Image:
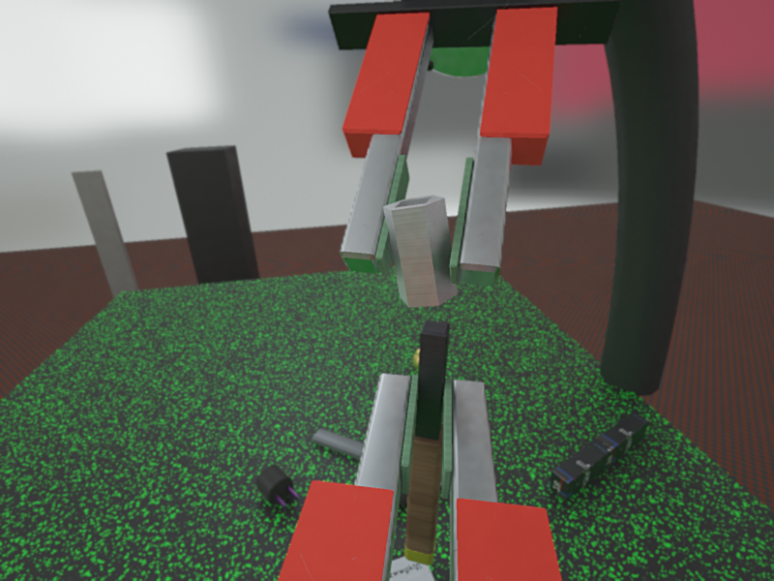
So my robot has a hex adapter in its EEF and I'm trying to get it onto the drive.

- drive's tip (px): (435, 326)
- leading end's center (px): (428, 296)
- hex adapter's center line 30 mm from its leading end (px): (414, 208)
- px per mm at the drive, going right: 2.9
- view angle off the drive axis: 61°
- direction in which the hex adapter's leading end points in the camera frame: [0.18, 0.92, 0.35]
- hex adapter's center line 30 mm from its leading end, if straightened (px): (433, 208)
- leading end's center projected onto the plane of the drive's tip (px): (426, 328)
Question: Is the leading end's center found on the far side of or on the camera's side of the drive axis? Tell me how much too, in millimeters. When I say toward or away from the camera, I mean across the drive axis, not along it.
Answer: camera's side, 1.5 mm
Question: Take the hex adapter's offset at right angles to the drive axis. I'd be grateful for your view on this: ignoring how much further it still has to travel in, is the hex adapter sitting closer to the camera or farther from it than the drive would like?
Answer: closer
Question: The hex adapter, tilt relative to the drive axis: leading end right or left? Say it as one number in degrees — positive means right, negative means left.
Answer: 11
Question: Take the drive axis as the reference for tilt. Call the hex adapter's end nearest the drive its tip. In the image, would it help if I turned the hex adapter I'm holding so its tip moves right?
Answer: No
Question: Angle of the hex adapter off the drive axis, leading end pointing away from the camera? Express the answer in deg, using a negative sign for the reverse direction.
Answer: -1
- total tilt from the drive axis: 12°
